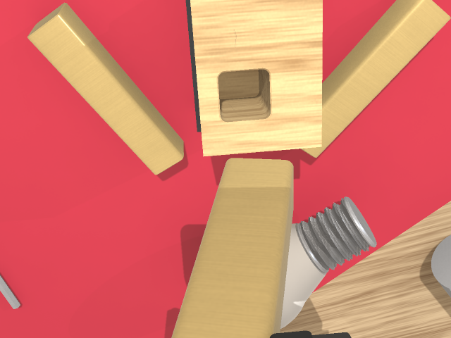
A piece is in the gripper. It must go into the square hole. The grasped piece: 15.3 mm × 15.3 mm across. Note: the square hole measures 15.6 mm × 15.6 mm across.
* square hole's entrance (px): (244, 96)
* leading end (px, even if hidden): (260, 185)
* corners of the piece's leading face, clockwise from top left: (227, 158), (291, 160), (292, 211), (231, 207)
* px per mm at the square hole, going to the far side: 3.2
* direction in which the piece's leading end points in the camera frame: [0.18, -0.57, 0.80]
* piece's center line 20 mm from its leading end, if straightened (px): (273, 226)
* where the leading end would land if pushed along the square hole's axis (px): (242, 128)
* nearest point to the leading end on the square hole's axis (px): (264, 144)

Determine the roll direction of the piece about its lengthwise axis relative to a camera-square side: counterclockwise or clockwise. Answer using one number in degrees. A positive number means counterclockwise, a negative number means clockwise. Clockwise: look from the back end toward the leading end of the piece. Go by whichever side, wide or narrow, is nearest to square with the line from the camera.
+11

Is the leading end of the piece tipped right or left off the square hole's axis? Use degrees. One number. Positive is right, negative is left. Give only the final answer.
+18

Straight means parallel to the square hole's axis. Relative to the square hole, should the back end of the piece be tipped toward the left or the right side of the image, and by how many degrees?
Toward the right side, 18 degrees

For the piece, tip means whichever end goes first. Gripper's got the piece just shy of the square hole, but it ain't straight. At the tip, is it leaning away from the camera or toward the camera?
Toward

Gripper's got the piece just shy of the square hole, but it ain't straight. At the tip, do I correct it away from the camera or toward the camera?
Away

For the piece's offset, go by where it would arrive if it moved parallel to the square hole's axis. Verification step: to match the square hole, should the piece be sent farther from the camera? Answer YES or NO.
NO

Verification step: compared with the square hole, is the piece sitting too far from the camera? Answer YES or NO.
YES

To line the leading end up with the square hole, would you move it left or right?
right
